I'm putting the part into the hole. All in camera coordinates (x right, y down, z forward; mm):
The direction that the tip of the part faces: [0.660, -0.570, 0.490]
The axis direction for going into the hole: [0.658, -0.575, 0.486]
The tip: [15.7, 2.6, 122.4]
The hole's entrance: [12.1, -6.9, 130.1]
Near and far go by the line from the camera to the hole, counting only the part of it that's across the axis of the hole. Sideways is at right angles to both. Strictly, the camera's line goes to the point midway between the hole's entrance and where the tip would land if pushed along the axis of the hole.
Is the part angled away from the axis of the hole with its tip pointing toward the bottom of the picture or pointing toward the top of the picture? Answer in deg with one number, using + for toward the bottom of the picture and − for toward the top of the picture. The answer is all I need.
0

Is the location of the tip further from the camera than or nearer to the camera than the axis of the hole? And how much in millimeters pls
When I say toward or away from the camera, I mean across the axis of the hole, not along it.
Nearer, 4.3 mm

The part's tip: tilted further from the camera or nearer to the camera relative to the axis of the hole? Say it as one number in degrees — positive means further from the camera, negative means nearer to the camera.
0

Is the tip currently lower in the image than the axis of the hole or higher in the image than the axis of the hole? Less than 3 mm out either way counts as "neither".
Lower
